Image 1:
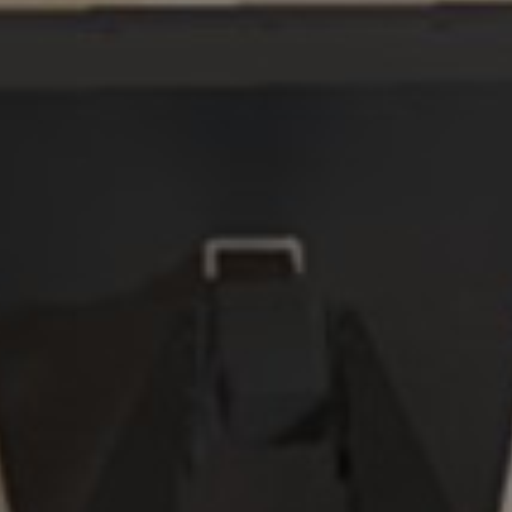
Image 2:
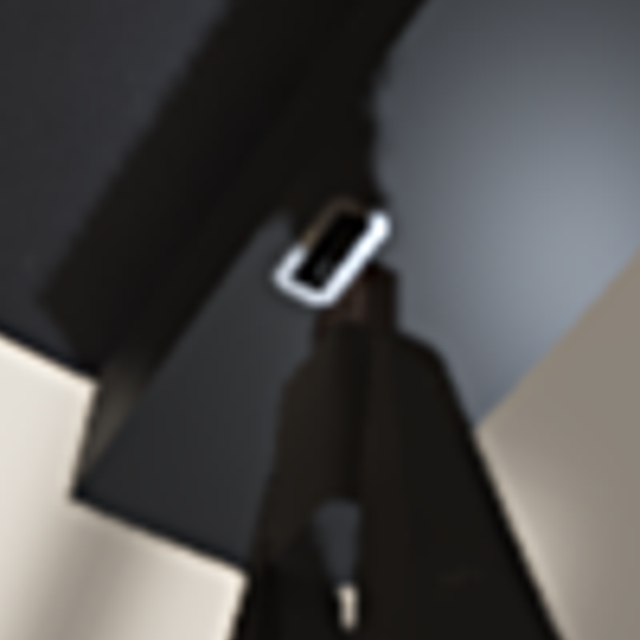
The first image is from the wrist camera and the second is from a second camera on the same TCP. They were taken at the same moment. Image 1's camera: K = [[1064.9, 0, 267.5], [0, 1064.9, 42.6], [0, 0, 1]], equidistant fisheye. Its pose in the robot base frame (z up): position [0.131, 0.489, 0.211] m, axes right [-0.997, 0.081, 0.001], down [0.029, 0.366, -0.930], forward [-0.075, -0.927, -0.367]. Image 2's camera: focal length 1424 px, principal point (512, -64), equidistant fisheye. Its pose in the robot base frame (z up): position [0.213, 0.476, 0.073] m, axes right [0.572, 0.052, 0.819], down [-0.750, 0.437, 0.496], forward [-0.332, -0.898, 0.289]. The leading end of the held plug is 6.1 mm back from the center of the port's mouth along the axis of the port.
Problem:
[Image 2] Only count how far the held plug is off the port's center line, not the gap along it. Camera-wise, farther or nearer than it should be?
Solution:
Farther
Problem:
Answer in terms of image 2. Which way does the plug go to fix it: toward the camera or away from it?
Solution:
Toward the camera, 1 mm.
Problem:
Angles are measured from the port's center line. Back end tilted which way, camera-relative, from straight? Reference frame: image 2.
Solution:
Away from the camera.
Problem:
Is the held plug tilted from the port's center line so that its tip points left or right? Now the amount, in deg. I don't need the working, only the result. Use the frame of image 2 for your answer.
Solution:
2° right
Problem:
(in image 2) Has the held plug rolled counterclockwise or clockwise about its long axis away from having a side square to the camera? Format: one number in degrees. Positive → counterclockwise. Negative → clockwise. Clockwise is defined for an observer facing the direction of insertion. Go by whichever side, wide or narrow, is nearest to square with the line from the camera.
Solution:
-28
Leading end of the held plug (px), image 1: (252, 262)
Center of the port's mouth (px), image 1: (253, 259)
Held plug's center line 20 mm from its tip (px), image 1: (266, 343)
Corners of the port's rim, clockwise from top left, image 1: (212, 246), (293, 245), (293, 271), (213, 273)
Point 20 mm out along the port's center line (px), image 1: (257, 336)
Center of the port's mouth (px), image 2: (330, 252)
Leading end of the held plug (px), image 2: (356, 296)
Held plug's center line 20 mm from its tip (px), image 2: (347, 427)
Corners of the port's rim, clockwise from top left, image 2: (340, 204), (378, 224), (321, 297), (284, 278)
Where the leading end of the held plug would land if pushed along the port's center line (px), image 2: (357, 263)
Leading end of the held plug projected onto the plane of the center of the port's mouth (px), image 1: (251, 241)
